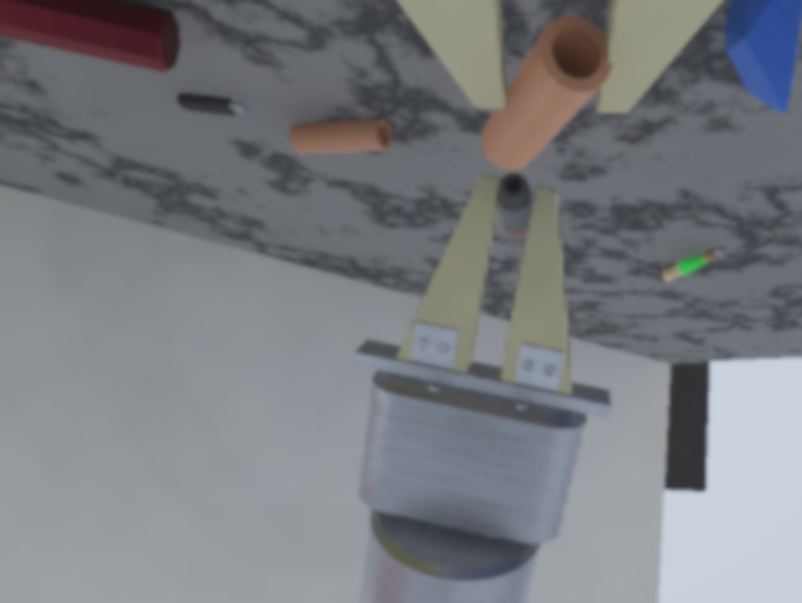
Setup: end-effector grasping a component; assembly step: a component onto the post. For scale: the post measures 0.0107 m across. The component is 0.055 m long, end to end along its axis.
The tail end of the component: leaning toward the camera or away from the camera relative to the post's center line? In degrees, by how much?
3 deg toward

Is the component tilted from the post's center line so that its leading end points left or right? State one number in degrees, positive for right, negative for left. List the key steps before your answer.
Leading end at [508, 142]
50 mm back along its center line: [568, 64]
If it were straight, that would be at [496, 58]
The difference has a component of 71.3 px right
At about 4.67 px/mm, that's 71.3 / 4.67 = 15.3 mm
Its tail end leans asin(15.3 / 50) = 18° that way, so its leading end points left
Answer: -18

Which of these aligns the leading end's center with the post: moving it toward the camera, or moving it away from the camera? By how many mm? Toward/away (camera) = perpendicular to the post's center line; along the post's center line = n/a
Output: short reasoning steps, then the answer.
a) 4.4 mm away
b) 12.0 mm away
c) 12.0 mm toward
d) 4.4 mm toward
Leading end at [508, 142], post at [513, 185]
Gap along the axis ≈ 27.1 mm
Pushed straight on, it lands at [513, 172]
Its miss has a component of 12.9 px away from the camera
Scale that way ≈ 2.91 px/mm
Offset = 12.9 / 2.91 = 4.4 mm
Answer: d

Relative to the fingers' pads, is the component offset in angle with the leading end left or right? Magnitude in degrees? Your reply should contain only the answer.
18 deg left
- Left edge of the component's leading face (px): [481, 144]
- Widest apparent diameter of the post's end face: 25 px
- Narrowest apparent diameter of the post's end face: 24 px
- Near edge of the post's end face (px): [514, 197]
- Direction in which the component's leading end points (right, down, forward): [-0.32, 0.10, 0.94]
